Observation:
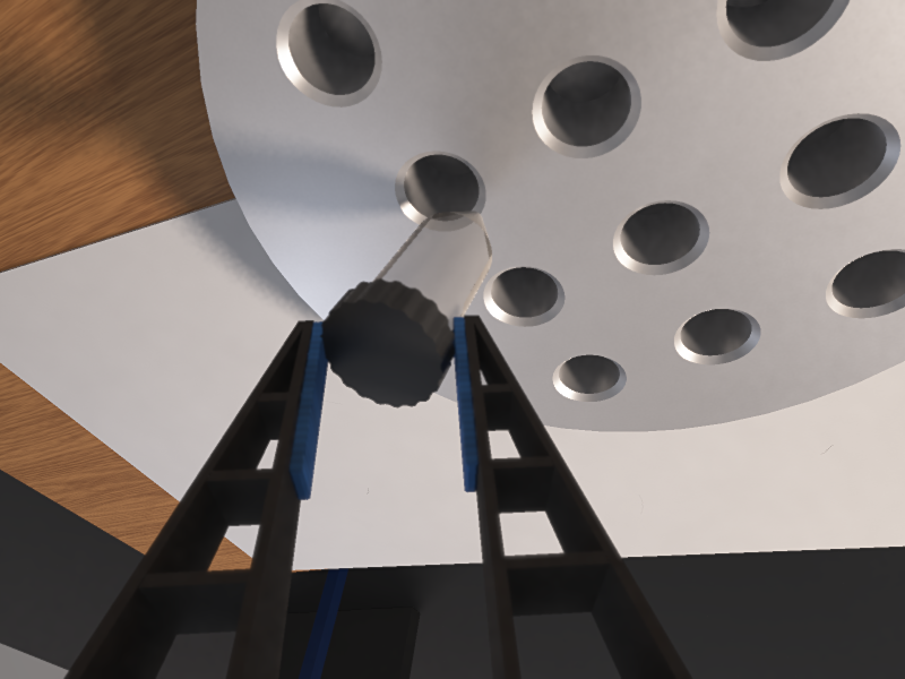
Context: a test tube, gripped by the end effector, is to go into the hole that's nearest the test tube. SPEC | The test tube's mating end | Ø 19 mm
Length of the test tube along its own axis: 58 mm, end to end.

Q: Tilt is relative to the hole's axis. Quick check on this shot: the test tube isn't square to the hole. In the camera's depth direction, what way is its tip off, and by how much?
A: Away from the camera, 7.0°
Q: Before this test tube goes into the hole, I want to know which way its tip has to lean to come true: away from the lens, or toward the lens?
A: Toward the lens
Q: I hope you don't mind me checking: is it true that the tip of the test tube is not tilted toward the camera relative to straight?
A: Yes
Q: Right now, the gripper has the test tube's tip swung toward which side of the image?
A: Right
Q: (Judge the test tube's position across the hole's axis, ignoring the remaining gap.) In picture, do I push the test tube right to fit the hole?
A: No
